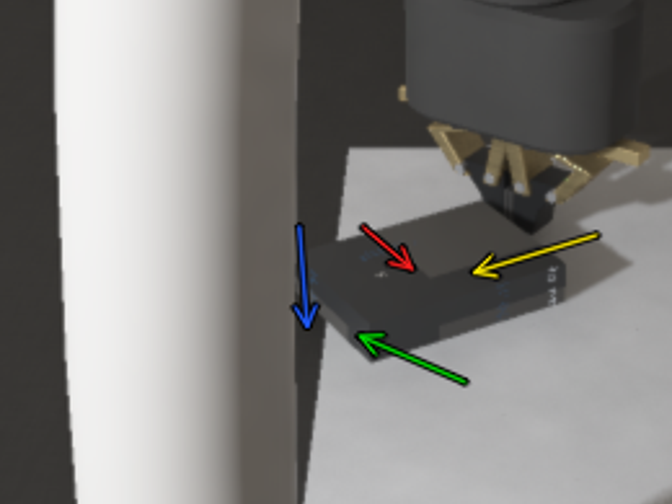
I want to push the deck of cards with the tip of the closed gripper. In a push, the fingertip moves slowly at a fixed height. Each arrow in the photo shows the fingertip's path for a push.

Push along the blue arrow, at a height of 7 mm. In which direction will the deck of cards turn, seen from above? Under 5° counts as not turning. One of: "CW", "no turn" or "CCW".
CCW
